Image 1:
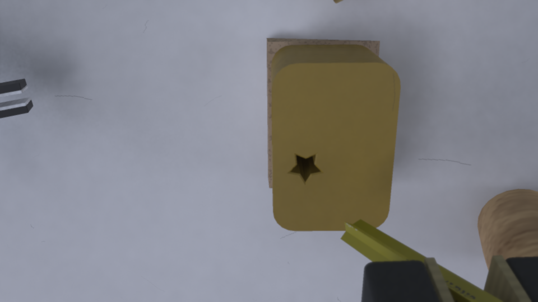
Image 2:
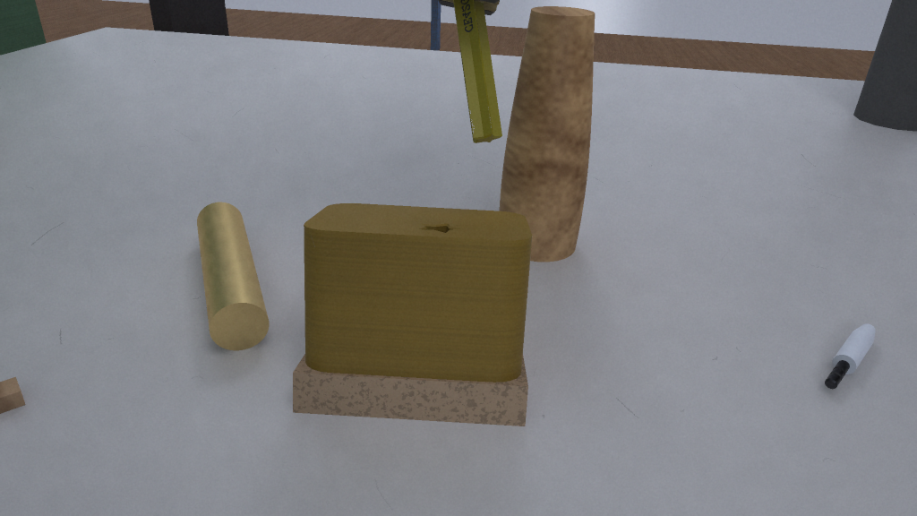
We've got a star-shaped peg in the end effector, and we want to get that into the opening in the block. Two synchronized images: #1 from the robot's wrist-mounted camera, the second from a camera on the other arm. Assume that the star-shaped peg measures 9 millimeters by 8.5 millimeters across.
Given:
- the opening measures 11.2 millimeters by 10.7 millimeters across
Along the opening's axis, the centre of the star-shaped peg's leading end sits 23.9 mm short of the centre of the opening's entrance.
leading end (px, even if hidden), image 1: (352, 231)
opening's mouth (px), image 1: (305, 167)
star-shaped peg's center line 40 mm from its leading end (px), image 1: (432, 283)
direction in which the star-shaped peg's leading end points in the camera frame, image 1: [-0.31, -0.15, 0.94]
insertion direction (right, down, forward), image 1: [0.00, -0.36, 0.93]
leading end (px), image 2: (486, 139)
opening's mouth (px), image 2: (439, 227)
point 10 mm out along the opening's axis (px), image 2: (440, 192)
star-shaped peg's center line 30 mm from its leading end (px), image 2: (472, 40)
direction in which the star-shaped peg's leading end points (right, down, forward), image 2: [0.14, 0.99, -0.07]
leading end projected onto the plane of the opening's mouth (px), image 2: (481, 220)
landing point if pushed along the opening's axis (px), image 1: (341, 197)

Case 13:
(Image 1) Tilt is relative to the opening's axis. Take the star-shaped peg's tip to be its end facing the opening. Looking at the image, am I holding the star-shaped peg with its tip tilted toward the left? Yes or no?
Yes

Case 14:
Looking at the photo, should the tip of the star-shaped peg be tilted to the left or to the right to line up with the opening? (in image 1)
To the right.

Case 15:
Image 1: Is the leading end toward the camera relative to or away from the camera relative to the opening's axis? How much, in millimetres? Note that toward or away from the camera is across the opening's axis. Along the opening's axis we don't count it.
away, 15.0 mm

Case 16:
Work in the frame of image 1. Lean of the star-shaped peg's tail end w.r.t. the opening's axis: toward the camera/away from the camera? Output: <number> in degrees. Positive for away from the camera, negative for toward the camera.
-6

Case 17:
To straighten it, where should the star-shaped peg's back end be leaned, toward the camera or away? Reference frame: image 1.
It should be leaned away from the camera.

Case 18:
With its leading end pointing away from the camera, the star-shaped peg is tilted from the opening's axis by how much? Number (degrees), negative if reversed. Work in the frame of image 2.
-19

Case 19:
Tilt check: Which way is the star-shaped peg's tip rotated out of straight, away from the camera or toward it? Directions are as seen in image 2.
The tip is rotated 19° toward the camera.
